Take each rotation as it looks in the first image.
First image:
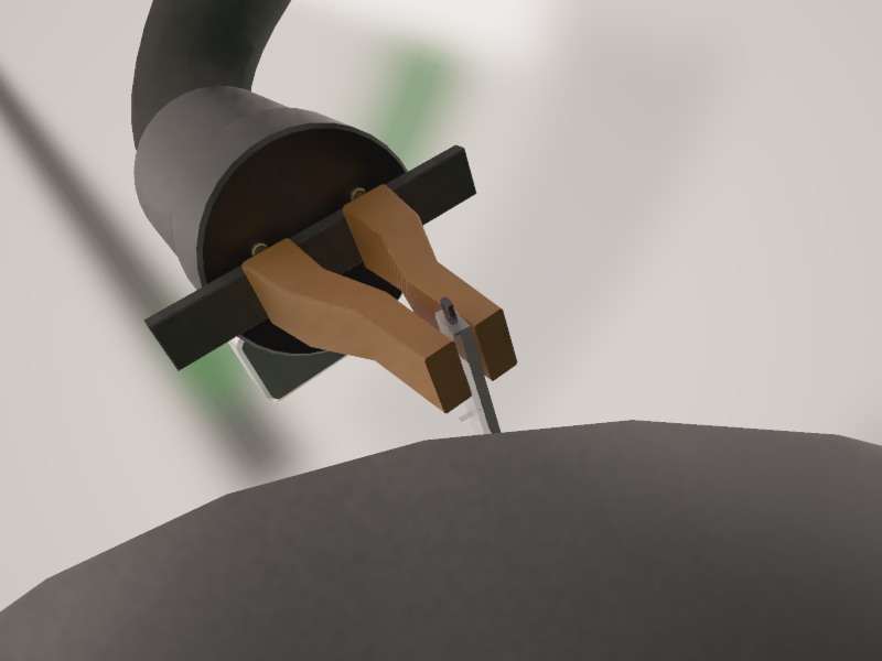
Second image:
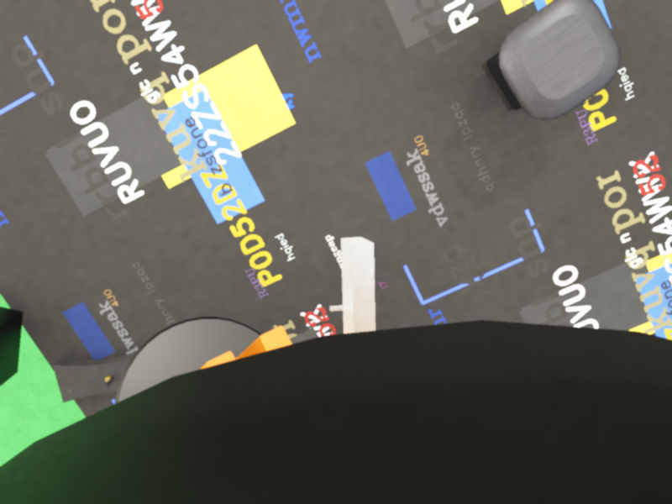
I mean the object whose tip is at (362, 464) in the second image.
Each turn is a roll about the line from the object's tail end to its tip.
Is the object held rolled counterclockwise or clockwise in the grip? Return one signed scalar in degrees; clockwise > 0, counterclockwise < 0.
9.5
